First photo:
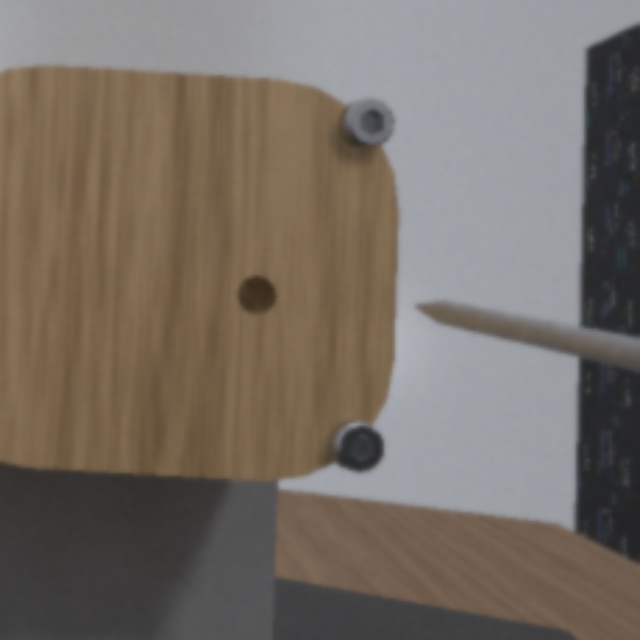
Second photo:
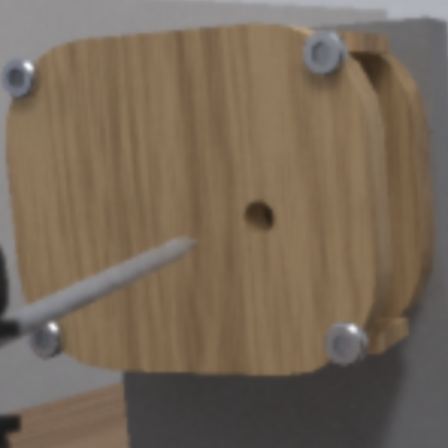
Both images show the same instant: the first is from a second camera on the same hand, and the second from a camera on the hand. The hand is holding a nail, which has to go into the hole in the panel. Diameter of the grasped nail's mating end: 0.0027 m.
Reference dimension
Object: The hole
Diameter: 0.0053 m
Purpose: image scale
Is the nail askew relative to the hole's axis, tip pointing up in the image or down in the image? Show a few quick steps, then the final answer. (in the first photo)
Tip at (415, 305)
20 mm back along its center line: (582, 342)
If it were straight, that would be at (586, 315)
The difference has a component of 27.1 px down in the image
At about 11.31 px/mm, that's 27.1 / 11.31 = 2.4 mm
Its rear end leans asin(2.4 / 20) = 7° that way, so its tip points up in the image
Final answer: Up
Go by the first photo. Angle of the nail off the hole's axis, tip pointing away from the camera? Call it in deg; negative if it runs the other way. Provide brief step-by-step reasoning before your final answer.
If it were straight, the nail would be seen about 37° from end-on
It's seen about 37° from end-on
Its rear end leans 37 - 37 = 0°
Final answer: 0
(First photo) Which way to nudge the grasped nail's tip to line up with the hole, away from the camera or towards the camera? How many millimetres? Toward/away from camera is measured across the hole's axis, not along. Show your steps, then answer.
The first photo: tip at (415, 305), hole at (256, 295)
The second photo: tip at (197, 240), hole at (259, 218)
Let g be the gap along the axis, d the offset away from the first photo's camera, and s the offset downward in the first photo
s ≈ 0.2 mm
In the first photo it looks 15.2 mm out along the axis: 0.51 g + 0.86 d = 15.2
In the second photo it looks 8.4 mm out along the axis: 0.5 g - 0.85 d + 0.16 s = 8.4
Solving: g = 23.3 mm, d = 3.9 mm
Final answer: Towards, 3.9 mm
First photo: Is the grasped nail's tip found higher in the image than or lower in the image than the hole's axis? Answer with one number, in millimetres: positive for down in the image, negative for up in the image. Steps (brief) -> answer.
Tip at (415, 305), hole at (256, 295)
Gap along the axis ≈ 23.3 mm
Pushed straight in, it lands at (285, 298)
Its miss has a component of 1.4 px down in the image
Scale that way ≈ 7.39 px/mm
Offset = 1.4 / 7.39 = 0.2 mm
Final answer: 0.2
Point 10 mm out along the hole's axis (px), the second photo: (224, 226)
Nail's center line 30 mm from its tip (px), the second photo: (38, 314)
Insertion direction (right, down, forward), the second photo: [0.31, -0.11, 0.94]
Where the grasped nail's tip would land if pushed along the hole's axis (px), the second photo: (281, 218)
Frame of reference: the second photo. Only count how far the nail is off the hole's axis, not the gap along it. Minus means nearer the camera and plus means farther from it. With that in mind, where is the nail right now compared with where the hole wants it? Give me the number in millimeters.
-3.8 mm
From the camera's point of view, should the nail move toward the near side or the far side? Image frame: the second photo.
Toward the far side.
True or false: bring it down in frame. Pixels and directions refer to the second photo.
False
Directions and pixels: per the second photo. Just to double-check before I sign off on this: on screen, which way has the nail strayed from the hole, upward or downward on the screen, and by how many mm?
Downward, 0.9 mm
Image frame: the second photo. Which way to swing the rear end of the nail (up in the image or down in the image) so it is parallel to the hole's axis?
Up
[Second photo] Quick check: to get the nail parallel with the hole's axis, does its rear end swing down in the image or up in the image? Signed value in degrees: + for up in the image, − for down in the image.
7
